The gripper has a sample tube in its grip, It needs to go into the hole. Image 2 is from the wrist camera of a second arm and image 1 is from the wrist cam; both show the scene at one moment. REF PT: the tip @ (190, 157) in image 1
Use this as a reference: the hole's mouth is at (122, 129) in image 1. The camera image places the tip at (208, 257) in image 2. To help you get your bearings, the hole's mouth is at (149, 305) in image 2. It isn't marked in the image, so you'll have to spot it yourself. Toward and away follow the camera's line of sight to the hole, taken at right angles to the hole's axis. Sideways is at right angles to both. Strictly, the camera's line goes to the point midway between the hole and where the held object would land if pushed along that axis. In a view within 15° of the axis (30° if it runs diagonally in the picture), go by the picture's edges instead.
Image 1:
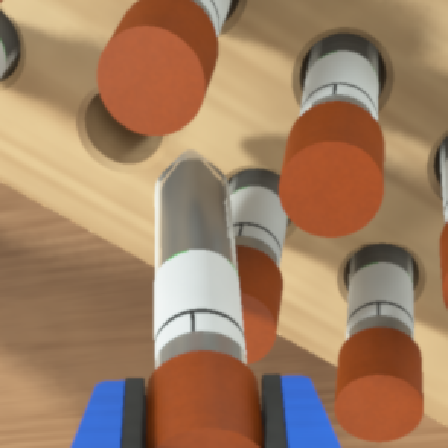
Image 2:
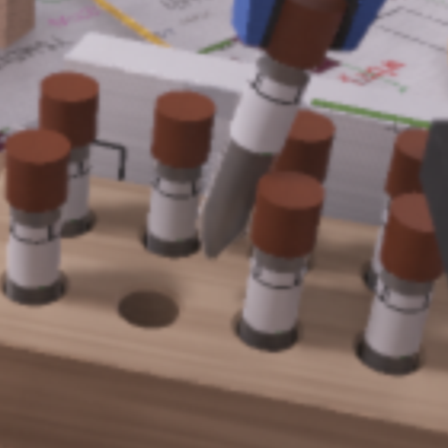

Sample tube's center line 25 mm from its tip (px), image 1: (194, 243)
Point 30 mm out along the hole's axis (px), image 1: (83, 210)
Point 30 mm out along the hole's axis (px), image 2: (159, 203)
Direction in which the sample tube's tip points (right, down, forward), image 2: [-0.26, 0.77, 0.58]
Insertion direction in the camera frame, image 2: [-0.06, 0.81, 0.58]
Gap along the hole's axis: 12 mm
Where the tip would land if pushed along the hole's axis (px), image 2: (203, 294)
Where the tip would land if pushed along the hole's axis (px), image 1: (200, 128)
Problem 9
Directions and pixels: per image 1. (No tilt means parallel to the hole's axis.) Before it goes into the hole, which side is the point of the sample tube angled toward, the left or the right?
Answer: It's angled toward the left.
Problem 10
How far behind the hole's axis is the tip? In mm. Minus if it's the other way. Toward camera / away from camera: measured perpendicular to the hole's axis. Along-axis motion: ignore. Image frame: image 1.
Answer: -7
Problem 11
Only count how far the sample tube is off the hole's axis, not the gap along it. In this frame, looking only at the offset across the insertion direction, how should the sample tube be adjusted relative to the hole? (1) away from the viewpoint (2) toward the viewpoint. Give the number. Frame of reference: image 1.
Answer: 1
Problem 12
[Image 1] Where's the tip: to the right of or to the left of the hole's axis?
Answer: Right
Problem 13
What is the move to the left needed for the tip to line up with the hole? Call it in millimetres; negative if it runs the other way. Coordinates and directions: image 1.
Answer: +13
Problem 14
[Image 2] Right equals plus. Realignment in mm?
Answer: -13 mm
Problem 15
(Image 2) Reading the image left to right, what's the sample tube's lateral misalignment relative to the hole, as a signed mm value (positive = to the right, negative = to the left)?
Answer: +13 mm
